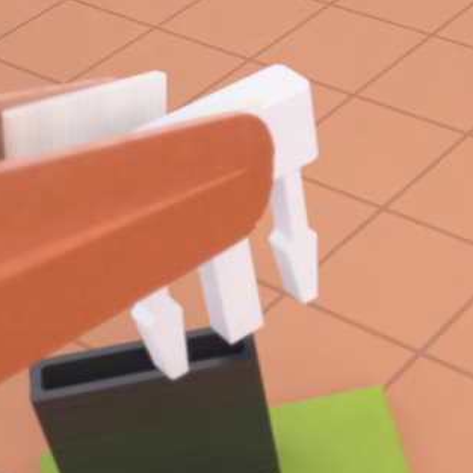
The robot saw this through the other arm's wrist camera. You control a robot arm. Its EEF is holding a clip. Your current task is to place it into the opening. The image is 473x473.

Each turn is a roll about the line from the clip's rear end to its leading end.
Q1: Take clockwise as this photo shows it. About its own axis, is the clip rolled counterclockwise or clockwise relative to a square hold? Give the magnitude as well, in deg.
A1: Clockwise, 20°

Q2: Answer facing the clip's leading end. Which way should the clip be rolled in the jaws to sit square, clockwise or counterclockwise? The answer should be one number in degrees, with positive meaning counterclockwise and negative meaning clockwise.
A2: -20
